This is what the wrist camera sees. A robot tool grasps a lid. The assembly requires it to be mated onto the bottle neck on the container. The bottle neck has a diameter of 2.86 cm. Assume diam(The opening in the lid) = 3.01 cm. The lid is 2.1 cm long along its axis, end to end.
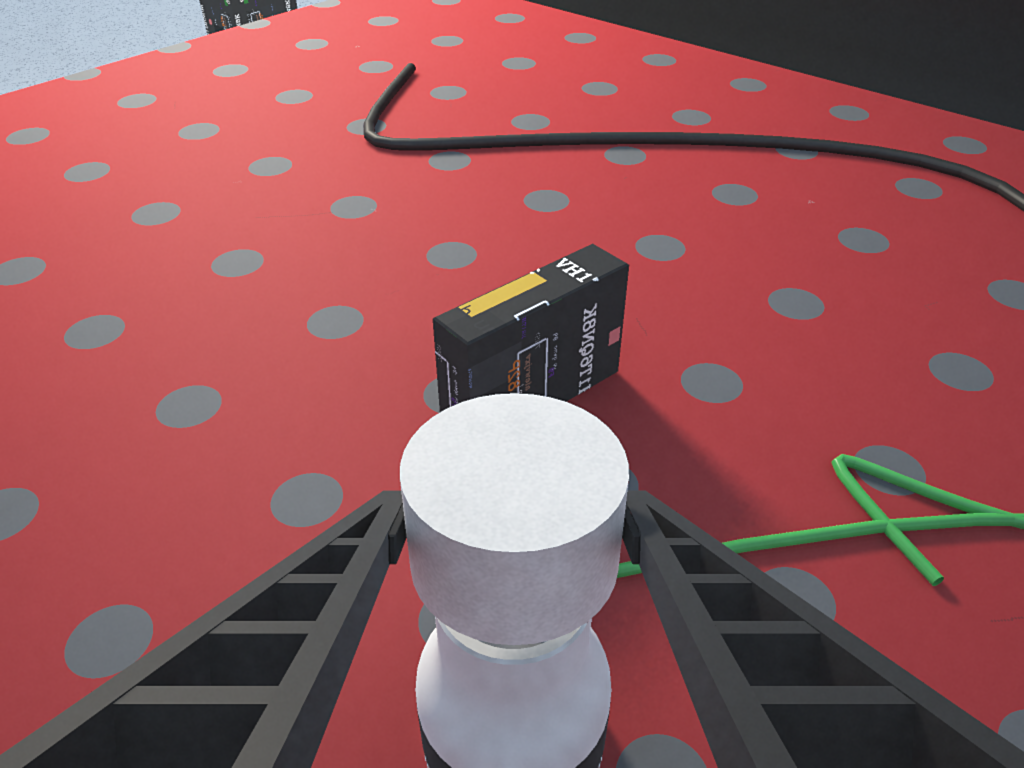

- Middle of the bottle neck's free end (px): (513, 590)
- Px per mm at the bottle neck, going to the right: 5.6
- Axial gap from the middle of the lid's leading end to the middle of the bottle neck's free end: 12.9 mm
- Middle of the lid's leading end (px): (514, 557)

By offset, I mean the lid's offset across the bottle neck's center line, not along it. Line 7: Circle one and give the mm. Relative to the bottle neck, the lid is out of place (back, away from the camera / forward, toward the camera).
Forward, toward the camera, 2.7 mm

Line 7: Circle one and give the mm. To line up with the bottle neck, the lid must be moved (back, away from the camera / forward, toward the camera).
Back, away from the camera, 2.7 mm
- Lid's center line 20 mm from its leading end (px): (514, 469)

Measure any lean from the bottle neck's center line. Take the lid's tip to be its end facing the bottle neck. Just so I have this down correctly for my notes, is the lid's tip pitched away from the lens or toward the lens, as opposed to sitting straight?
Toward

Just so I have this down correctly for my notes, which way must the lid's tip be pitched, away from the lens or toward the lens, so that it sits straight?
Away
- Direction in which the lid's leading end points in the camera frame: [0.00, 0.79, 0.61]
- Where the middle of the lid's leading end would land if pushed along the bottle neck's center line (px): (514, 603)
